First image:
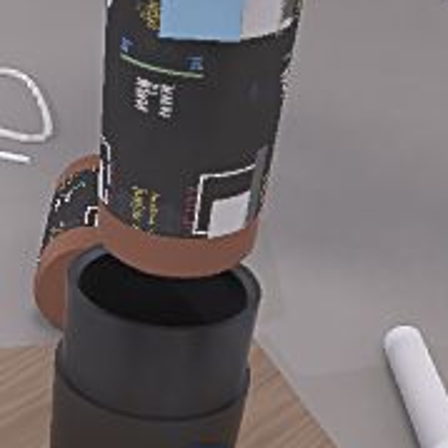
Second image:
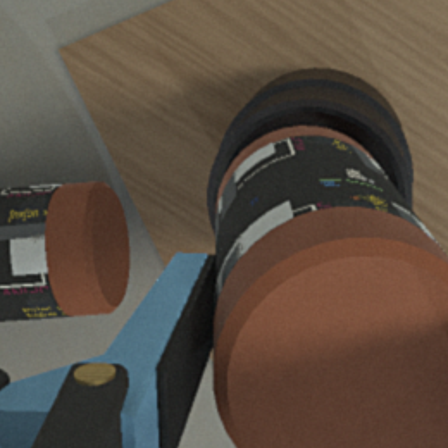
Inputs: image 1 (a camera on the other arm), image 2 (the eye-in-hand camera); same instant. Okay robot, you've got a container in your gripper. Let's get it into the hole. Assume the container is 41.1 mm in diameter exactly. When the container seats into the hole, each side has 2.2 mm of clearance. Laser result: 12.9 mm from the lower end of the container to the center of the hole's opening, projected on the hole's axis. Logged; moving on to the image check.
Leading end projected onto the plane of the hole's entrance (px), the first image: [169, 279]
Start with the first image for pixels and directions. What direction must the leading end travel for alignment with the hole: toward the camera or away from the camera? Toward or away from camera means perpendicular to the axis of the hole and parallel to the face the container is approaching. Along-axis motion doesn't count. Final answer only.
Toward
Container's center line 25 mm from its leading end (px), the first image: [185, 149]
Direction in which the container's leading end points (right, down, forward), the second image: [-0.16, -0.28, 0.95]
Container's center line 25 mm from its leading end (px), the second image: [314, 242]
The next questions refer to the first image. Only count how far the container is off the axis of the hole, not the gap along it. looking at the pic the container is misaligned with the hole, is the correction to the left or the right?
to the left
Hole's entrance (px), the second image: [310, 201]
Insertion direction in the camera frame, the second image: [-0.01, -0.26, 0.97]
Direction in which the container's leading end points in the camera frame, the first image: [-0.01, 0.72, 0.70]
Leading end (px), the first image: [175, 235]
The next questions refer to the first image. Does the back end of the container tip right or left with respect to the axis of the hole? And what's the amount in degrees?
1.3 degrees left
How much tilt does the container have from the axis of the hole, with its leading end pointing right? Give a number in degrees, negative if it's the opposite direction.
+1.3
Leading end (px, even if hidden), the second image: [303, 209]
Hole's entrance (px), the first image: [163, 280]
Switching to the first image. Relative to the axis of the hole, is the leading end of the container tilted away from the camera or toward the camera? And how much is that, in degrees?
8.5 degrees away
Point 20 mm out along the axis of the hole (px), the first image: [173, 211]
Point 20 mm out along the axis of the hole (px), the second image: [305, 223]
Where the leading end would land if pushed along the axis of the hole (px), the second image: [306, 196]
